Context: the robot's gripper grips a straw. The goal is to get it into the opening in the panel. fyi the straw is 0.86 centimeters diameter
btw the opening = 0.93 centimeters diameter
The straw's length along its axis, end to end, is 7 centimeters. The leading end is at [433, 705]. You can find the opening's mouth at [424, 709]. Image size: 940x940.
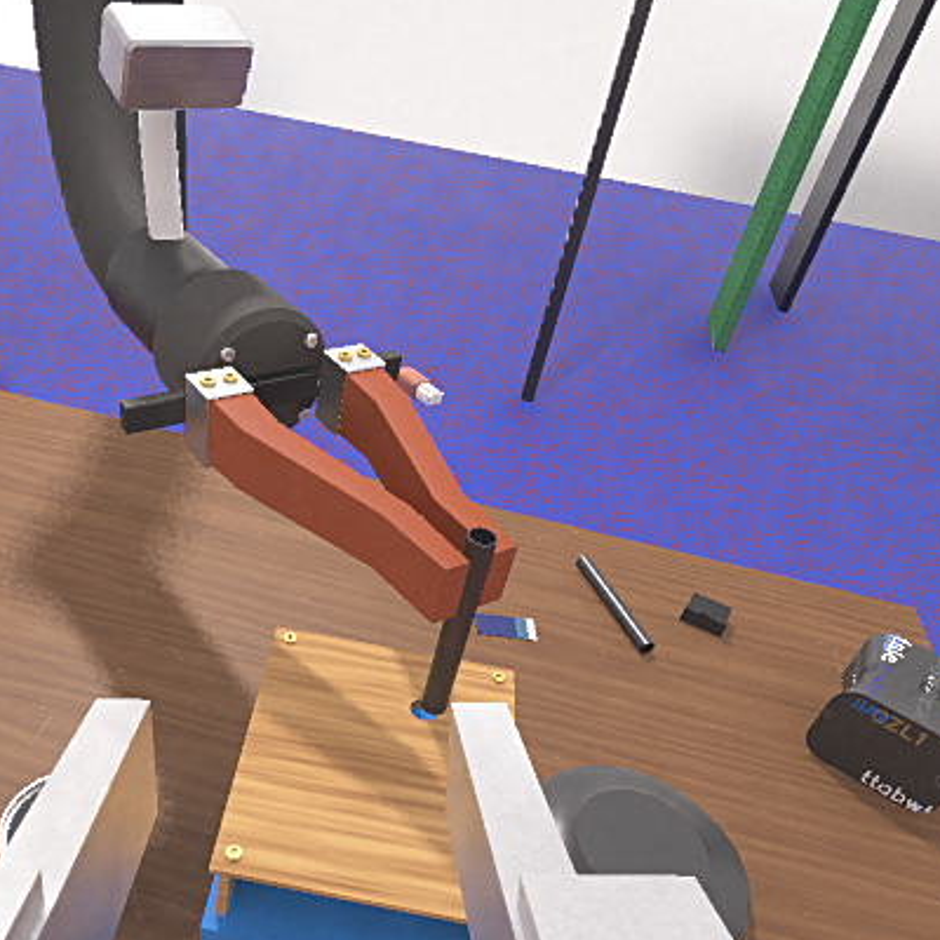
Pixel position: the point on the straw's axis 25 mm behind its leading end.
[449, 651]
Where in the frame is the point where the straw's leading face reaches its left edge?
[420, 701]
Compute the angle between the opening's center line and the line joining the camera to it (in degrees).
43.1
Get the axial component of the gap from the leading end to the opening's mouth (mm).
0.7
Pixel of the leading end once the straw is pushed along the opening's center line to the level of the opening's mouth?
[433, 706]
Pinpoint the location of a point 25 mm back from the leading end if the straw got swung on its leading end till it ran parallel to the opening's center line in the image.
[449, 651]
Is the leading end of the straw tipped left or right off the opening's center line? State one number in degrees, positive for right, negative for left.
0.1
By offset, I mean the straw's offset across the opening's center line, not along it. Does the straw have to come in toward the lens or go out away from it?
in
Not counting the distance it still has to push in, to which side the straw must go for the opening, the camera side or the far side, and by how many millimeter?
To the camera side, 2.5 mm.
